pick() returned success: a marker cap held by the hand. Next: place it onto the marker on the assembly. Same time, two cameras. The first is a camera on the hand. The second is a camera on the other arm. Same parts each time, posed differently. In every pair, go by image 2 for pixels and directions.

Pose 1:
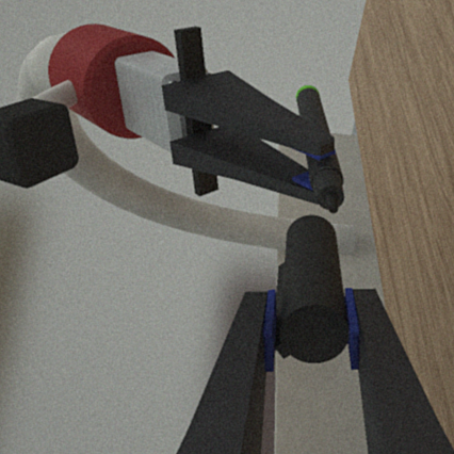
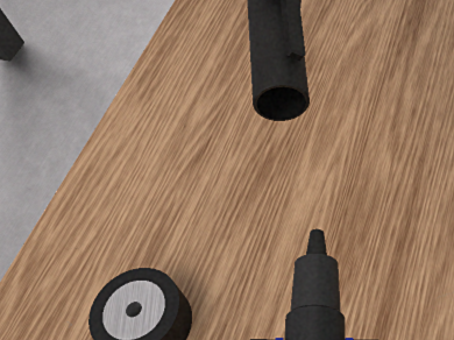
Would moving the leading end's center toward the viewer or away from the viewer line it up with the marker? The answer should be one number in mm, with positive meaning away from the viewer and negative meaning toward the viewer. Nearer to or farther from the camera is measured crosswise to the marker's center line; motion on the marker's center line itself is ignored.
9.0
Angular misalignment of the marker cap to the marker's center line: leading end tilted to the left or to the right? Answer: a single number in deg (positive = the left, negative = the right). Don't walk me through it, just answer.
-7
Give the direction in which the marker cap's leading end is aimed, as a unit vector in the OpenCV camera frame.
[0.09, 0.86, -0.50]

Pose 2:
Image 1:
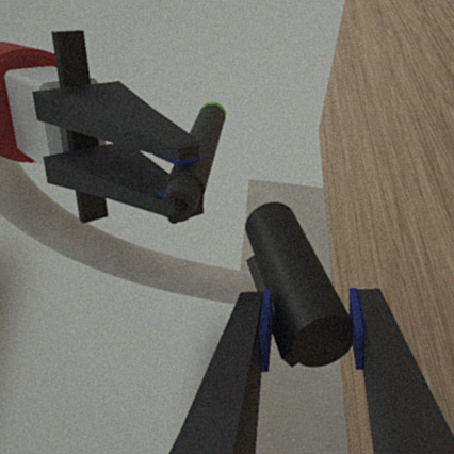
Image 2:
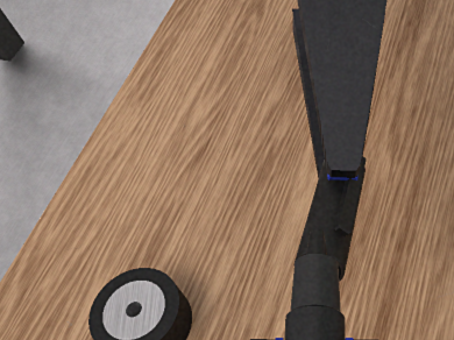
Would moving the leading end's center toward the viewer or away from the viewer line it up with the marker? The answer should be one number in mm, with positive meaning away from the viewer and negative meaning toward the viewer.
-26.1
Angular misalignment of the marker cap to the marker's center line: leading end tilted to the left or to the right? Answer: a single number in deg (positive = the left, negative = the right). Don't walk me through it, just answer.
10
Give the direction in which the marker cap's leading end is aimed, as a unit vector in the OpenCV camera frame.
[-0.19, 0.67, -0.72]
